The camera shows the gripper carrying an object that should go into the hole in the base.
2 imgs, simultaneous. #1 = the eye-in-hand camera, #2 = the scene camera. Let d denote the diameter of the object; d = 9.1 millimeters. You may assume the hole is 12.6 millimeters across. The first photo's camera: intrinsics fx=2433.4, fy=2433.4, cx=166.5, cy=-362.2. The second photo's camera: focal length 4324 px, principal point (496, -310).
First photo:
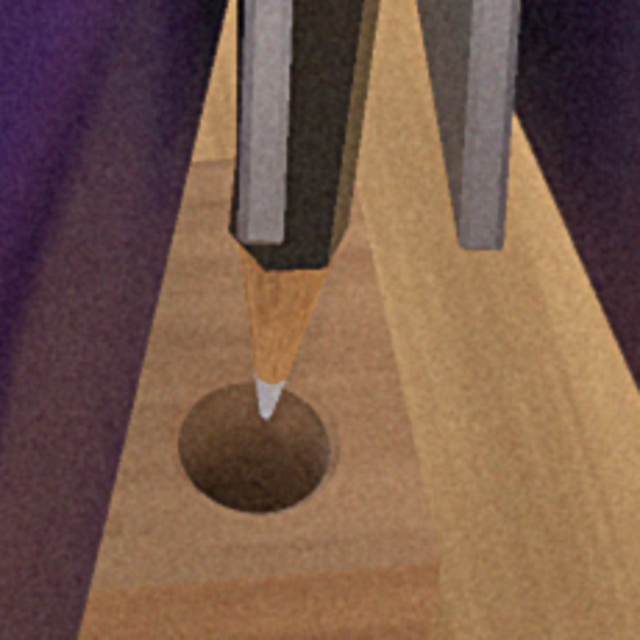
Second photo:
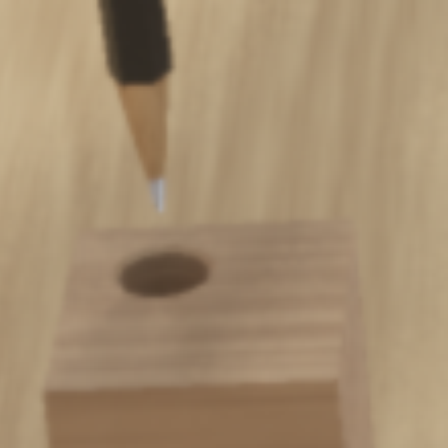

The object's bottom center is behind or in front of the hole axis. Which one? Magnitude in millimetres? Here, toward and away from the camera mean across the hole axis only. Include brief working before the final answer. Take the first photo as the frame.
The first photo: bottom at (266, 413), hole at (254, 440)
The second photo: bottom at (160, 210), hole at (163, 270)
Let g be the gap along the axis, d the offset away from the first photo's camera, and s the offset to the right in the first photo
s ≈ 0.7 mm
In the first photo it looks 2.1 mm out along the axis: 0.58 g + 0.81 d = 2.1
In the second photo it looks 8.2 mm out along the axis: 0.87 g - 0.46 d + 0.17 s = 8.2
Solving: g = 7.7 mm, d = -2.9 mm
=> In front, 2.9 mm
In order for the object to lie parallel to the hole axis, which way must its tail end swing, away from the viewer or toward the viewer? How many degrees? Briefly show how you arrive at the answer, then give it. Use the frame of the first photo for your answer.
If it were straight, the object would be seen about 36° from end-on
It's seen about 38° from end-on
Its tail end leans 38 - 36 = 2° away from the viewer, so its bottom points toward the viewer
=> Toward, 2 degrees
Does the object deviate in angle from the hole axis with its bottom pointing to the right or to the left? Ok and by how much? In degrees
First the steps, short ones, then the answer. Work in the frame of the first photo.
Bottom at (266, 413)
30 mm back along its center line: (298, 150)
If it were straight, that would be at (288, 157)
The difference has a component of 8.8 px to the right
At about 13.84 px/mm, that's 8.8 / 13.84 = 0.6 mm
Its tail end leans asin(0.6 / 30) = 1° that way, so its bottom points to the left
=> Left, 1 degree
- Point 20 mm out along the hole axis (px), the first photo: (268, 282)
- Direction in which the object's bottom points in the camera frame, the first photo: [-0.05, 0.82, 0.57]
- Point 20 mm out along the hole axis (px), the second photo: (150, 142)
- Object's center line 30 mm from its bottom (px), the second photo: (133, 16)
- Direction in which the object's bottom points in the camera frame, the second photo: [0.09, 0.91, 0.40]
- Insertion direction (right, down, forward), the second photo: [0.06, 0.92, 0.38]
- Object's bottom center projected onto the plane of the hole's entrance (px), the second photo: (165, 259)
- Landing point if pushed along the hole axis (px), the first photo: (260, 472)
